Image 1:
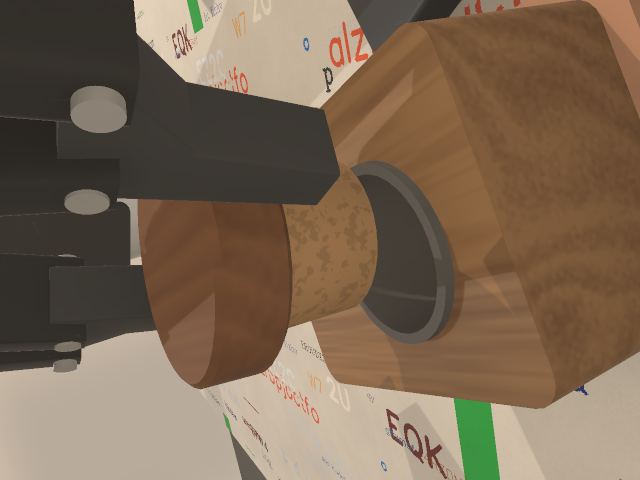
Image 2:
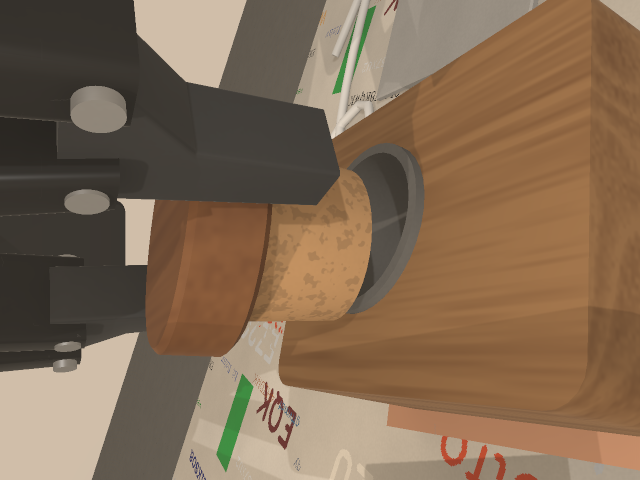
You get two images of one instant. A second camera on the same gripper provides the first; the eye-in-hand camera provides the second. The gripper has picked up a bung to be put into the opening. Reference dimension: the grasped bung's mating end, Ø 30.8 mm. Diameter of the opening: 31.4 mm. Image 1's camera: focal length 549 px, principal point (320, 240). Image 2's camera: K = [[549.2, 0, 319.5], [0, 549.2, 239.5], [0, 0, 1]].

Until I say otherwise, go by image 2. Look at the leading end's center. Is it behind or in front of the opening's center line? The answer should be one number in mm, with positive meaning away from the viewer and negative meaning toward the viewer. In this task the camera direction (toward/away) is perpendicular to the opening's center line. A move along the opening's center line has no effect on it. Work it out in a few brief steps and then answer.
Image 2: leading end at (334, 244), opening at (358, 225)
Image 1: leading end at (332, 235), opening at (381, 255)
Let g be the gap along the axis, d the offset away from image 2's camera, and s the offset downward in image 2
s ≈ 5.0 mm
In image 2 it looks 3.2 mm out along the axis: 0.87 g + 0.5 d - 0.01 s = 3.2
In image 1 it looks 7.5 mm out along the axis: 0.86 g - 0.48 d - 0.19 s = 7.5
Solving: g = 6.8 mm, d = -5.4 mm
Final answer: -5.4
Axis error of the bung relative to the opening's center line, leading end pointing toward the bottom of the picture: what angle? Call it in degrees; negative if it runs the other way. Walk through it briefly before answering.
Leading end at (334, 244)
30 mm back along its center line: (173, 223)
If it were straight, that would be at (181, 195)
The difference has a component of 30.3 px toward the bottom of the picture
At about 6.0 px/mm, that's 30.3 / 6.0 = 5.0 mm
Its tail end leans asin(5.0 / 30) = 10° that way, so its leading end points toward the top of the picture
Final answer: -10
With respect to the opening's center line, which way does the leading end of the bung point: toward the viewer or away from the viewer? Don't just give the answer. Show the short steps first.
If it were straight, the bung would be seen about 62° from end-on
It's seen about 65° from end-on
Its tail end leans 65 - 62 = 3° away from the viewer, so its leading end points toward the viewer
Final answer: toward
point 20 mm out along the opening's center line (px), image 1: (288, 288)
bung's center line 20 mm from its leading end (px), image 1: (234, 248)
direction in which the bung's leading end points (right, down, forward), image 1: [0.86, -0.12, 0.50]
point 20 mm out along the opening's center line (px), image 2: (271, 195)
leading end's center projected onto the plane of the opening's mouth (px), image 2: (364, 254)
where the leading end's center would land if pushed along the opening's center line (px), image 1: (362, 225)
